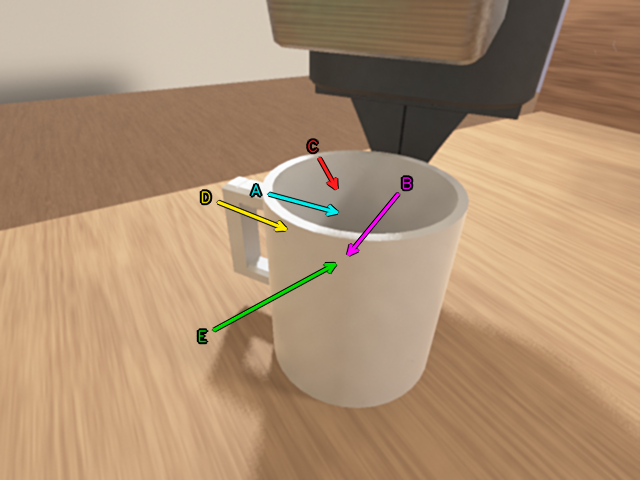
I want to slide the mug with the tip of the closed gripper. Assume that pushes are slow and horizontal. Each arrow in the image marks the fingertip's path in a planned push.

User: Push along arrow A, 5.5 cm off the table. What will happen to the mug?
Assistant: It slides, and turns clockwise by about 20° (seen from above).
